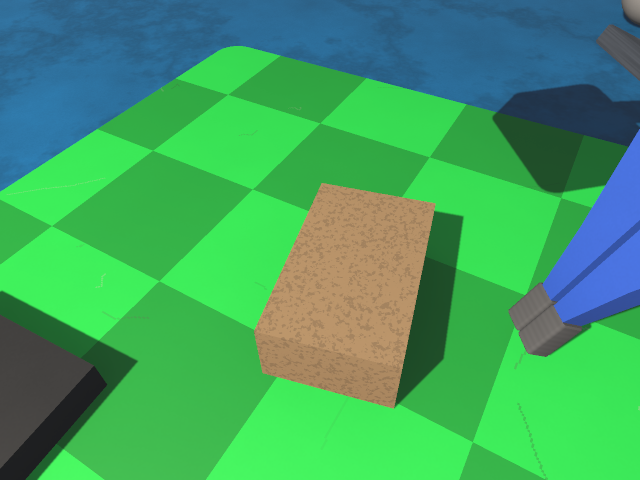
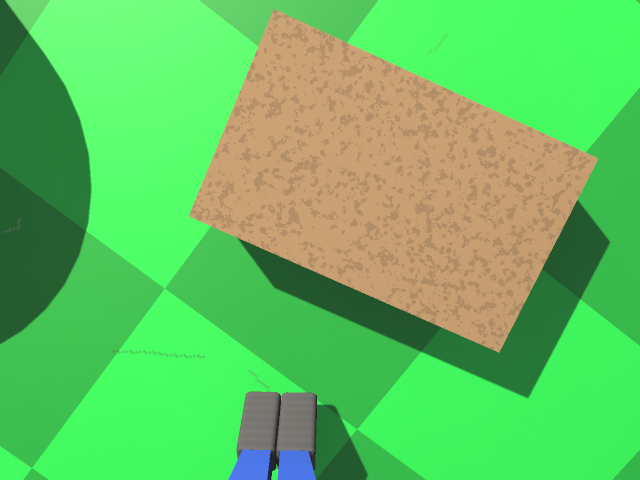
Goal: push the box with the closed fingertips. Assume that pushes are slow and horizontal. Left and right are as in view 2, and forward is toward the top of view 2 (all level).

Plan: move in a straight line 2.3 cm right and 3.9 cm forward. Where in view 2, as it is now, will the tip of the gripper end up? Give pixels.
[381, 244]

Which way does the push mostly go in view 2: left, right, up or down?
up

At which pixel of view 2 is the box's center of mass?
[384, 185]

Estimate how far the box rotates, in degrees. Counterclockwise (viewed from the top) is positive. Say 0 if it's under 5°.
16

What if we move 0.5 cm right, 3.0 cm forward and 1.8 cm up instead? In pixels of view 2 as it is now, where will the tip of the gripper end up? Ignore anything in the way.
[297, 298]

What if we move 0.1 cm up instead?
[281, 404]
